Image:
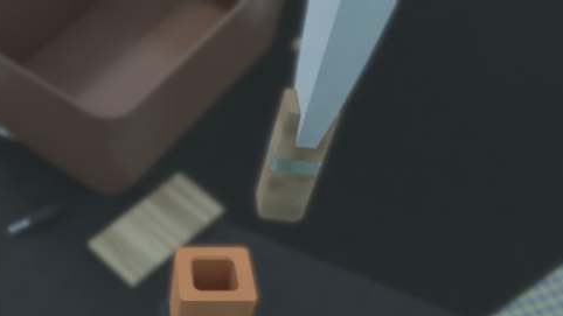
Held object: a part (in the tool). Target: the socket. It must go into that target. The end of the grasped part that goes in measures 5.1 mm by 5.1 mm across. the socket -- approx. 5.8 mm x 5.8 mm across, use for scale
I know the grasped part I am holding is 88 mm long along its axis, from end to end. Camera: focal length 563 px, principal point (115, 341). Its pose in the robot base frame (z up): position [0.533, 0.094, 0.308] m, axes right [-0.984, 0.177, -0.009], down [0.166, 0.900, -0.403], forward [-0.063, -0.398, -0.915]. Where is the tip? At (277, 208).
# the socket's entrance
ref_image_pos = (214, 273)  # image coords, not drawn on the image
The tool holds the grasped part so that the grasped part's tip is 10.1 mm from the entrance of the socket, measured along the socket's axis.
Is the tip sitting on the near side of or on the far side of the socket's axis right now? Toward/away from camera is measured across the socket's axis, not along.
far side
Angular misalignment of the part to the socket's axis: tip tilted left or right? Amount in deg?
left, 2°
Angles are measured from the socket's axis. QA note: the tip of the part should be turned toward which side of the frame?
Right
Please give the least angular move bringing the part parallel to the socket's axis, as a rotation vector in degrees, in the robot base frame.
[-2, 3, 1]
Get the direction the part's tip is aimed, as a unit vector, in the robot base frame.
[0.10, 0.26, -0.96]
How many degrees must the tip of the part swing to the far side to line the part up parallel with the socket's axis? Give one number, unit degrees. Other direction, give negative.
+3
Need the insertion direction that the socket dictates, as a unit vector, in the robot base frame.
[0.05, 0.23, -0.97]
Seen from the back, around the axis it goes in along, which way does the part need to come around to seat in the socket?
Counterclockwise
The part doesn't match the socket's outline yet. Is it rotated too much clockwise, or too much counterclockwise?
It's rotated too much clockwise.
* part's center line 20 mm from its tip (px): (336, 26)
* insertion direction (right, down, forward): [0.00, 0.61, 0.79]
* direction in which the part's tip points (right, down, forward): [-0.05, 0.64, 0.77]
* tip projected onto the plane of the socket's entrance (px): (259, 269)
